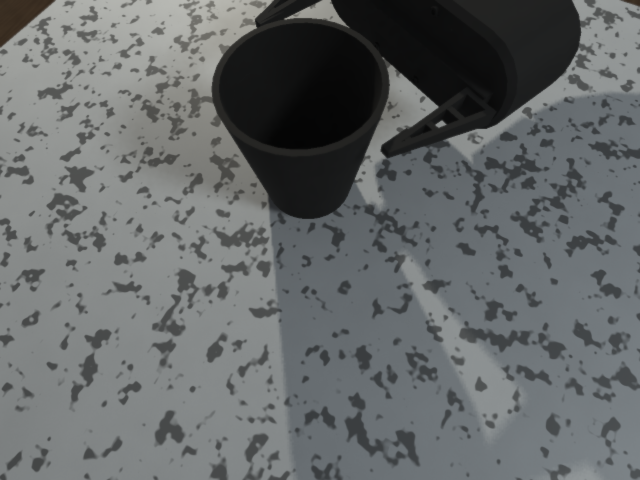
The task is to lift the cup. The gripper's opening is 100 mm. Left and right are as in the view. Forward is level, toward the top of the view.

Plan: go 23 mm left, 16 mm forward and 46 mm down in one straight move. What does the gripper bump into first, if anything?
The cup
